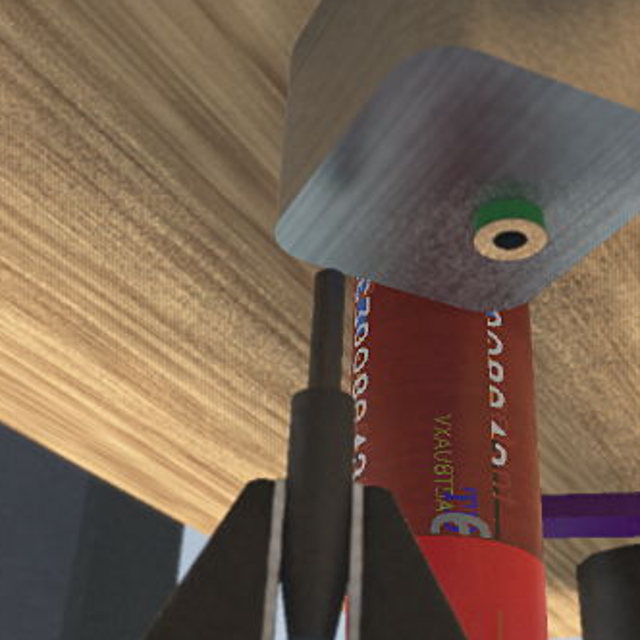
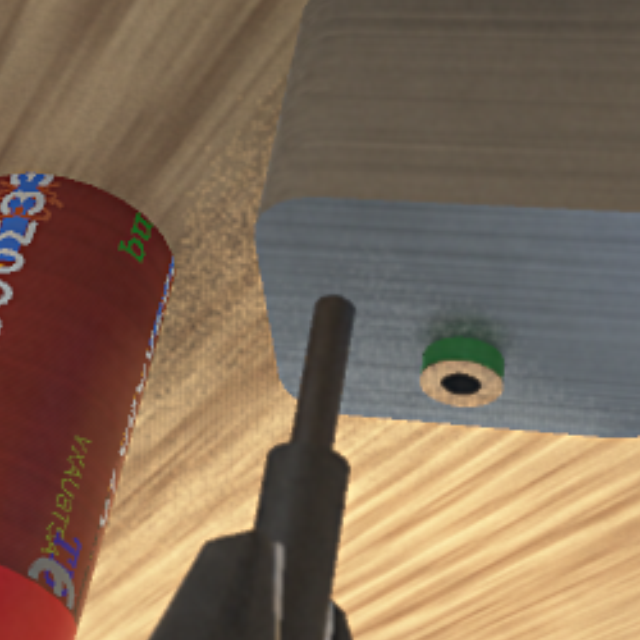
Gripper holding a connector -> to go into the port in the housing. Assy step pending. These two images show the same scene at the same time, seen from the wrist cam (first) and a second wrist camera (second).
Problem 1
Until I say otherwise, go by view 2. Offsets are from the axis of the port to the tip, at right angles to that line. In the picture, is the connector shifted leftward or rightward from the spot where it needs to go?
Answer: It's shifted leftward.
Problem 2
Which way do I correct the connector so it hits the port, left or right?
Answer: right
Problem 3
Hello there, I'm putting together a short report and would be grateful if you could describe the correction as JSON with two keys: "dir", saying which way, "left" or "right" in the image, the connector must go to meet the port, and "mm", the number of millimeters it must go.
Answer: {"dir": "right", "mm": 13.6}
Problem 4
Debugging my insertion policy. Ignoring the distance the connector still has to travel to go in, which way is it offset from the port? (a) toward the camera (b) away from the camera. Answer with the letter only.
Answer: a
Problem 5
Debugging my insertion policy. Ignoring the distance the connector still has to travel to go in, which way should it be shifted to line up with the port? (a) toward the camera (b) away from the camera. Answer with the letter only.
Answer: b
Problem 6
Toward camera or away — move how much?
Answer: 17.8 mm away from the camera.
